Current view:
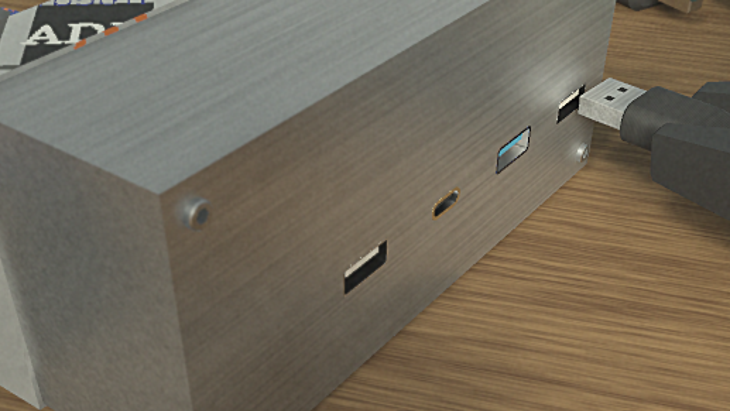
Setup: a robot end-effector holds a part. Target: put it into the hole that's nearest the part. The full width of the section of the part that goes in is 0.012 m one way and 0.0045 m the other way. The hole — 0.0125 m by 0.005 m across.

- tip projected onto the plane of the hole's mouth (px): (584, 92)
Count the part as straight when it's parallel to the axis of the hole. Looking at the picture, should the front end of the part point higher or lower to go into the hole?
lower
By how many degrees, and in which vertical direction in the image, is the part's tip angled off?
3° up
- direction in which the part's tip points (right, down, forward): [-0.75, -0.46, 0.48]
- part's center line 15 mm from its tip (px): (650, 116)
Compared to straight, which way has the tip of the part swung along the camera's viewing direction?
Away from the camera
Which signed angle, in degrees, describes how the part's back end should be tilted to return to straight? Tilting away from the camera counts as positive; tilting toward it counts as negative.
+7°
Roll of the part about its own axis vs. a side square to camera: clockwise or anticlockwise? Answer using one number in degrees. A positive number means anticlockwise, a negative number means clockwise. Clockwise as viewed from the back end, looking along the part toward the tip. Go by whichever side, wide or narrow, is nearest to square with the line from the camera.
30
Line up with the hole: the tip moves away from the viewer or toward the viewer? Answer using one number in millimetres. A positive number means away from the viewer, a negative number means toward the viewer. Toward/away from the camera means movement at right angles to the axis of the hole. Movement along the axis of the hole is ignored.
-5.3
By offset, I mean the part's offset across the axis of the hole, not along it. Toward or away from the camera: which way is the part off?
Away from the camera
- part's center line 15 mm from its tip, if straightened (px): (654, 114)
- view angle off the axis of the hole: 69°
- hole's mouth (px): (571, 104)
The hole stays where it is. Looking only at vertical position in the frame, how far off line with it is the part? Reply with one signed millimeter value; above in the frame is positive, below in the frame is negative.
+3.2 mm
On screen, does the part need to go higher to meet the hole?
No
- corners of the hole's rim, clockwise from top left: (559, 103), (585, 83), (582, 104), (556, 124)
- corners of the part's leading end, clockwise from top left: (579, 95), (609, 76), (606, 95), (577, 113)
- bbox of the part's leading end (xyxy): [577, 76, 609, 113]
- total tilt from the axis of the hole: 7°
